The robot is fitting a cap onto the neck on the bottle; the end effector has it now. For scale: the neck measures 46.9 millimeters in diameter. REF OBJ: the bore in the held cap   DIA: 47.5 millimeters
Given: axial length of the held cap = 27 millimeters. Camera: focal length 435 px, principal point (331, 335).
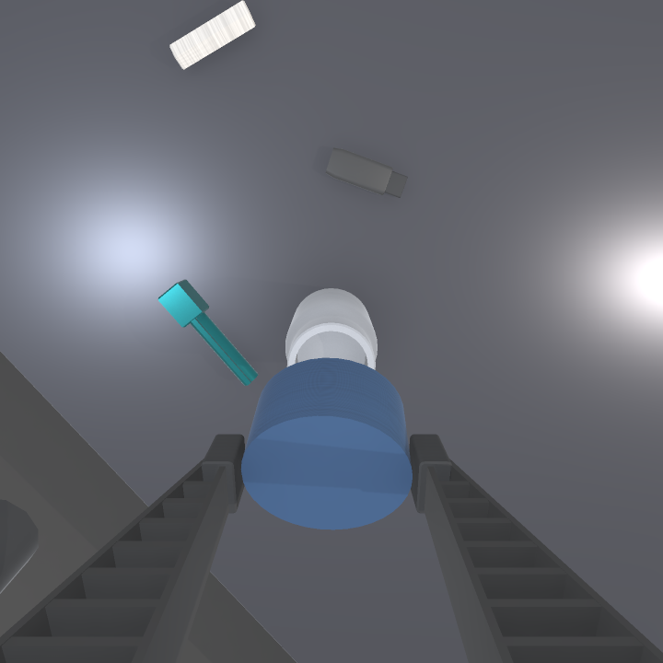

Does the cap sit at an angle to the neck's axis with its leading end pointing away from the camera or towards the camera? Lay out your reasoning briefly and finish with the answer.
Leading end at (330, 416)
20 mm back along its center line: (327, 461)
If it were straight, that would be at (330, 445)
The difference has a component of 17.5 px away from the camera
At about 2.88 px/mm, that's 17.5 / 2.88 = 6.1 mm
Its tail end leans asin(6.1 / 20) = 18° that way, so its leading end points towards the camera
Final answer: towards
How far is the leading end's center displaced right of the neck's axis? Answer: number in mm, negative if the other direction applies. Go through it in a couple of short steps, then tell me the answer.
Leading end at (330, 416), neck at (331, 366)
Gap along the axis ≈ 76.7 mm
Pushed straight on, it lands at (330, 350)
Its miss has a component of 0.6 px left
Scale that way ≈ 1.91 px/mm
Offset = 0.6 / 1.91 = 0.3 mm
Final answer: -0.3
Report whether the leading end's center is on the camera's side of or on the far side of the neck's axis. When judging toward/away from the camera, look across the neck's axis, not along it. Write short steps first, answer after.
Leading end at (330, 416), neck at (331, 366)
Gap along the axis ≈ 76.7 mm
Pushed straight on, it lands at (330, 350)
Its miss has a component of 15.7 px towards the camera
Scale that way ≈ 1.81 px/mm
Offset = 15.7 / 1.81 = 8.7 mm
Final answer: camera's side
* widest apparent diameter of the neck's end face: 85 px
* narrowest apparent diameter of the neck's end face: 80 px
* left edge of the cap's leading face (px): (258, 413)
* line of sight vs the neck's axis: 20°
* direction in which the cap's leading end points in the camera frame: [0.05, -0.55, 0.84]
